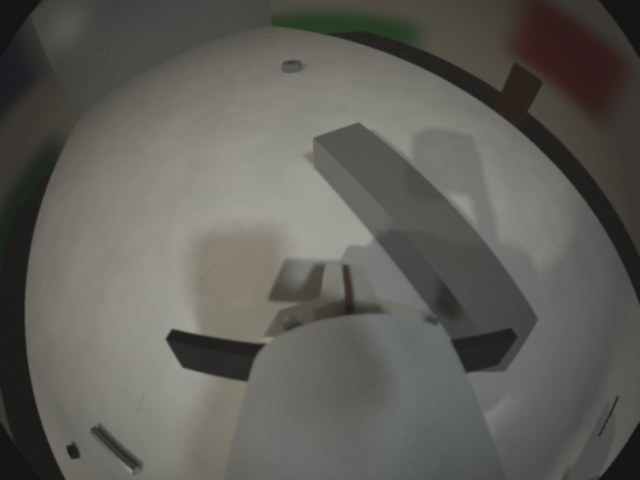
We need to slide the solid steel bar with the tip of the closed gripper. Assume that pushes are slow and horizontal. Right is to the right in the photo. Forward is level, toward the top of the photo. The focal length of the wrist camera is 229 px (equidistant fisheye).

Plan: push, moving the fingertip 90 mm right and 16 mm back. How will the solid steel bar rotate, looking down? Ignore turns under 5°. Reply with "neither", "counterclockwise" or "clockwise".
counterclockwise

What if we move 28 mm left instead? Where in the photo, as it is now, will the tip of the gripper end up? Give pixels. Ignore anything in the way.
[286, 278]

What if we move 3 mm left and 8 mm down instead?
[338, 283]

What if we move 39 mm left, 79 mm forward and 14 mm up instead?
[277, 149]
